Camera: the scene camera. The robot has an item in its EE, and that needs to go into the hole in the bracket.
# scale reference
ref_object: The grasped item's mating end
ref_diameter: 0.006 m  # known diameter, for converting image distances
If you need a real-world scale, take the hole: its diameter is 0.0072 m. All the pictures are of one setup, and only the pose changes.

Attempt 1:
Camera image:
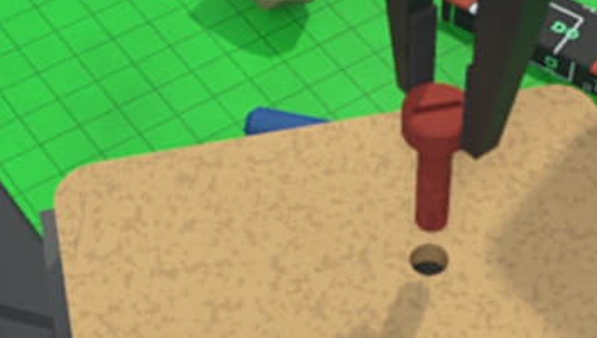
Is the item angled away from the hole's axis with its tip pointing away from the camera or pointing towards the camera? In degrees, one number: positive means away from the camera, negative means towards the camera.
0
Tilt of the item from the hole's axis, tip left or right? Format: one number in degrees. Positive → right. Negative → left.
0
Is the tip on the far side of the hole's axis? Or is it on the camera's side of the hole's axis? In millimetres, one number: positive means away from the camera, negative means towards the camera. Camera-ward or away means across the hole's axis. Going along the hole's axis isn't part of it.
0
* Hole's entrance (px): [429, 259]
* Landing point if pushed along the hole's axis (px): [429, 259]

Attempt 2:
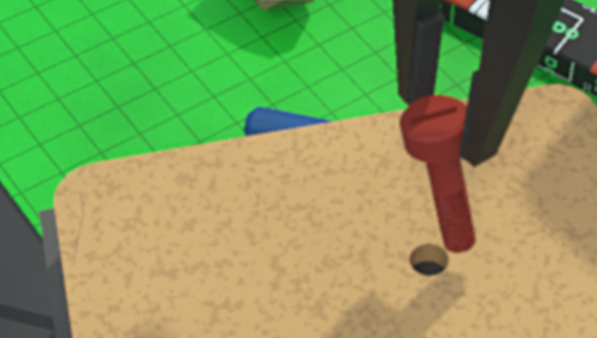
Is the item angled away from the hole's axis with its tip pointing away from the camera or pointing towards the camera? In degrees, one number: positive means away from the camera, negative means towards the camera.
-8
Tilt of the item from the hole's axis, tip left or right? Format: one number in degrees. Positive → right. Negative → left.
12
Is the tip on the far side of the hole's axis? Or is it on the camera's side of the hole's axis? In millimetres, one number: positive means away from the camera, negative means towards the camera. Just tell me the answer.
-1
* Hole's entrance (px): [429, 259]
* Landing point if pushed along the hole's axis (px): [457, 265]

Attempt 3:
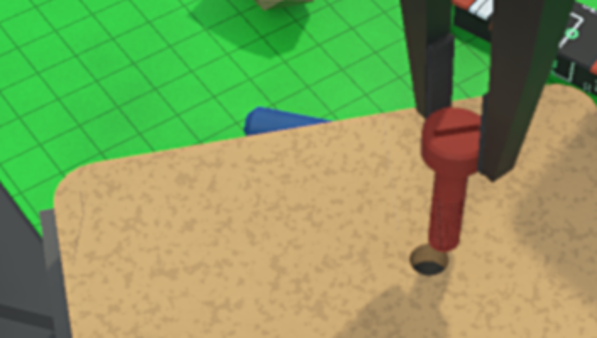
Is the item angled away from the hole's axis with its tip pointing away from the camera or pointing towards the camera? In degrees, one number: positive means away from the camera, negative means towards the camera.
-2
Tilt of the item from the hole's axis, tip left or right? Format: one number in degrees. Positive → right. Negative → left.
-2
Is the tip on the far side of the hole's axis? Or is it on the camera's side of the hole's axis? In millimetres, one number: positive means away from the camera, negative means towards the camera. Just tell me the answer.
2
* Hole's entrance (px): [429, 259]
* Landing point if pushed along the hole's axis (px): [442, 250]

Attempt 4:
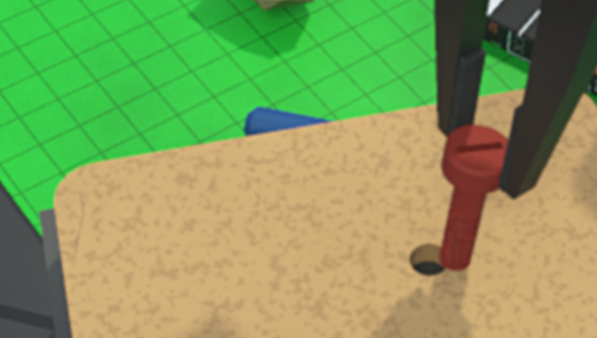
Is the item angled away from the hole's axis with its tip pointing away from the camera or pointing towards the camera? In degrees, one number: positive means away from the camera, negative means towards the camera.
-4
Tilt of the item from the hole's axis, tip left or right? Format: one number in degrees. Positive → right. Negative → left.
-5
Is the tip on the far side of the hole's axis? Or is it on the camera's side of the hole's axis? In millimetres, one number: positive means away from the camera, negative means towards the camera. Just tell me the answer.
-1
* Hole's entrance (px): [429, 259]
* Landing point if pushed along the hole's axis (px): [454, 264]

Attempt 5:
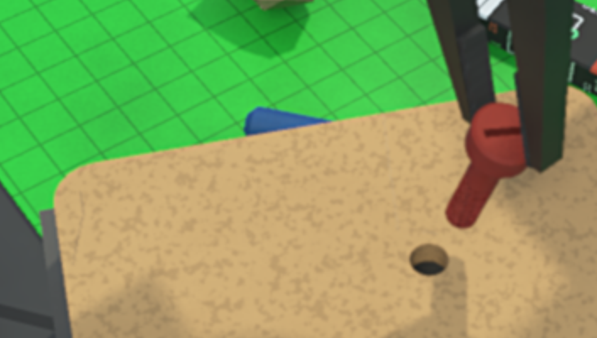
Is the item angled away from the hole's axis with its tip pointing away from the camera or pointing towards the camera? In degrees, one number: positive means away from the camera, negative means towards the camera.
8
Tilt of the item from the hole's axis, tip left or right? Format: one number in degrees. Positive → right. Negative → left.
-12
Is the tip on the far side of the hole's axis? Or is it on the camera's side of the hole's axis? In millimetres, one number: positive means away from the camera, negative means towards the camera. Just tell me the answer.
4
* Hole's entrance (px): [429, 259]
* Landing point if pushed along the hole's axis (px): [458, 243]

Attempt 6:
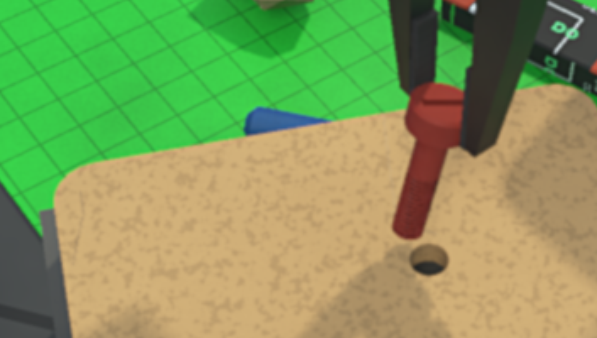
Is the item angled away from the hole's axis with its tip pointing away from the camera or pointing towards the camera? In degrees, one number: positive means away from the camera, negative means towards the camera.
-11
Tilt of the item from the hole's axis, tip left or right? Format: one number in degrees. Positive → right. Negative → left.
-10
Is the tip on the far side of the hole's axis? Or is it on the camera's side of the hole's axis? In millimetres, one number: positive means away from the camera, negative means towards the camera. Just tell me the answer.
3
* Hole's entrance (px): [429, 259]
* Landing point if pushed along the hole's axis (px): [406, 245]

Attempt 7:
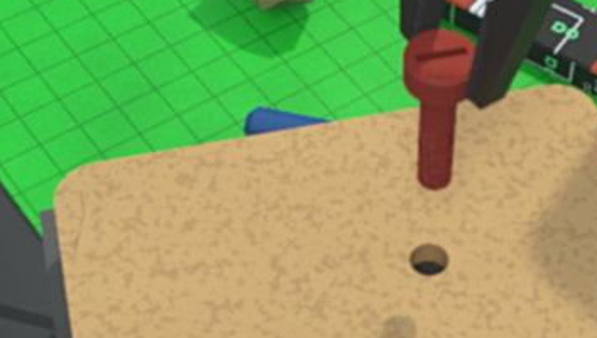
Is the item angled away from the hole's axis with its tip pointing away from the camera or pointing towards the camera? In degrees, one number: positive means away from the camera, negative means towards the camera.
0
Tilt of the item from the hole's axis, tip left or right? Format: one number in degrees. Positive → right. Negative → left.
0
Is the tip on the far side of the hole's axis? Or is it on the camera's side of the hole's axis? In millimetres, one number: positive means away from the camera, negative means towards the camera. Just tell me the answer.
0
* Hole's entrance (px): [429, 259]
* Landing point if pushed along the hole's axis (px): [429, 258]
